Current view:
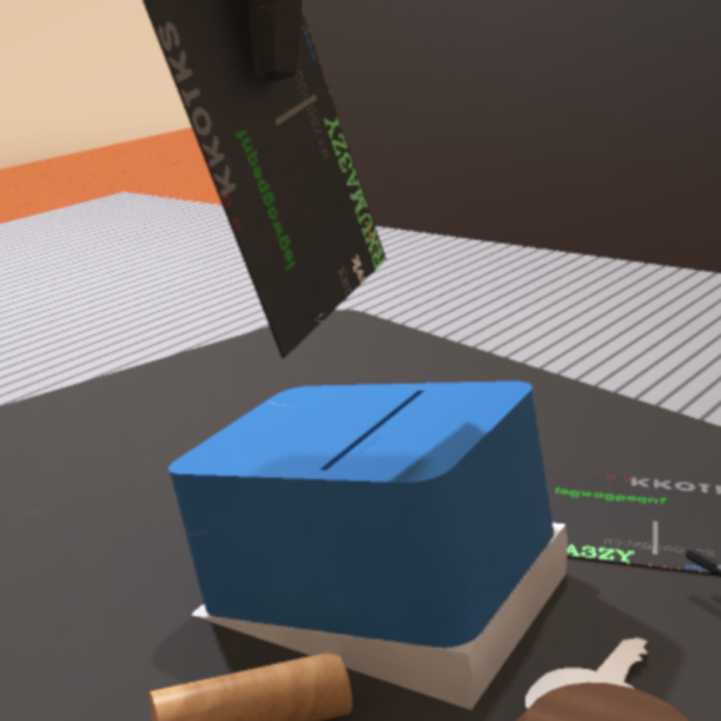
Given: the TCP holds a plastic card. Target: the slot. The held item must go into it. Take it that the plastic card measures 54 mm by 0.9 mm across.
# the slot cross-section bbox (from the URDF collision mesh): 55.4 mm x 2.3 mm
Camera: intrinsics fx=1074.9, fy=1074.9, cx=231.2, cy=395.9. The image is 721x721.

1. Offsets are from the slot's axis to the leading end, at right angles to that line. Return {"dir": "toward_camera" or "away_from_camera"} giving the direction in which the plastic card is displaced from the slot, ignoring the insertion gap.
{"dir": "toward_camera"}
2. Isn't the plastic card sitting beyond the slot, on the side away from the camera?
No
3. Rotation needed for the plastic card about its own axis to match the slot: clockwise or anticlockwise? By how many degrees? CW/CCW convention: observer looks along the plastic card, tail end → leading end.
0°
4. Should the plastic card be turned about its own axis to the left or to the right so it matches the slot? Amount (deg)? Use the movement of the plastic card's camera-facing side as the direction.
0°
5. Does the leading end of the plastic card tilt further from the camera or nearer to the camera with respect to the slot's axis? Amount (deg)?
Further, 6°
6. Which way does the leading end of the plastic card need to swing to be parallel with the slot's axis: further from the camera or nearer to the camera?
Nearer
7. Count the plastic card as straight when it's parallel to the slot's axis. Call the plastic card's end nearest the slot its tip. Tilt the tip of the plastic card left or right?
Left
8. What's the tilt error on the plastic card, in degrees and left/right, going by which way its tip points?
8° right
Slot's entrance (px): (375, 427)
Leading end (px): (338, 306)
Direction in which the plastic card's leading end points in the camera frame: [0.36, 0.87, 0.35]
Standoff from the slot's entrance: 35.7 mm
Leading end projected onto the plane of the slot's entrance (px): (365, 443)
